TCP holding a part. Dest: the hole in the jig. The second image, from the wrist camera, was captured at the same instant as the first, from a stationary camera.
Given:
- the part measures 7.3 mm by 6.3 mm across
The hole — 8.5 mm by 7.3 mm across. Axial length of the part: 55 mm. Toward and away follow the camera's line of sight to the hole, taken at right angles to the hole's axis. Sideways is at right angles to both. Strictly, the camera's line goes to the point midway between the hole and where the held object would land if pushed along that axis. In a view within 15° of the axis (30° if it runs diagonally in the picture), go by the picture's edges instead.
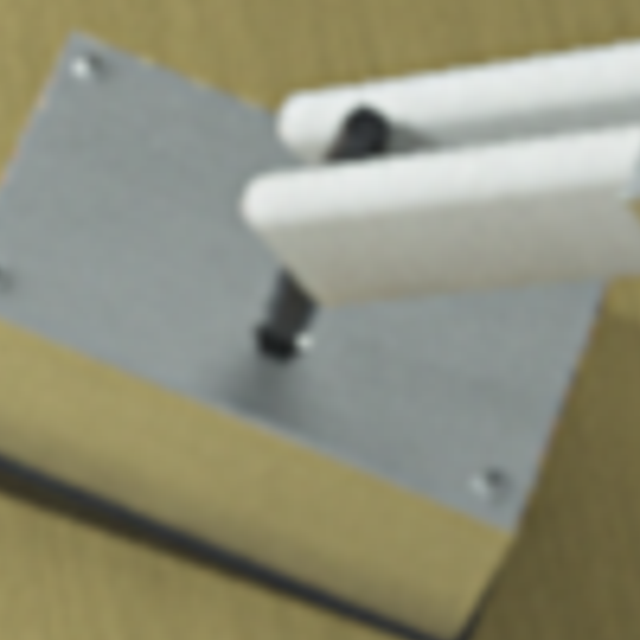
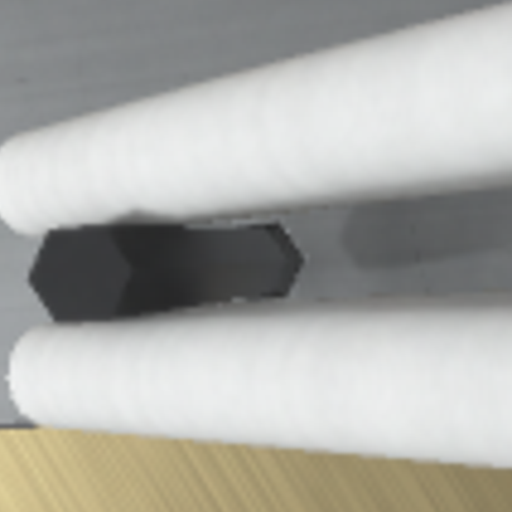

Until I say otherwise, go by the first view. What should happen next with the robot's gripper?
It's lined up and straight, so push it straight in.
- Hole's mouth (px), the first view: (280, 338)
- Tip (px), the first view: (286, 319)
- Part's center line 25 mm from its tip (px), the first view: (321, 233)
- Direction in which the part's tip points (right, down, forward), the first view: [-0.09, 0.47, 0.88]
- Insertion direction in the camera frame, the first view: [-0.09, 0.47, 0.88]
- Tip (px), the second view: (250, 262)
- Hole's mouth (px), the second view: (263, 261)
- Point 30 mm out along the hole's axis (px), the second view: (191, 268)
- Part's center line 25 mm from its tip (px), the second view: (187, 267)
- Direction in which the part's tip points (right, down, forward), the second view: [0.38, -0.13, 0.92]
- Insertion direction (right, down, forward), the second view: [0.38, -0.14, 0.92]
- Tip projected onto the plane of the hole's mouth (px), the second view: (261, 261)
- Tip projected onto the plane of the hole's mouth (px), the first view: (279, 338)
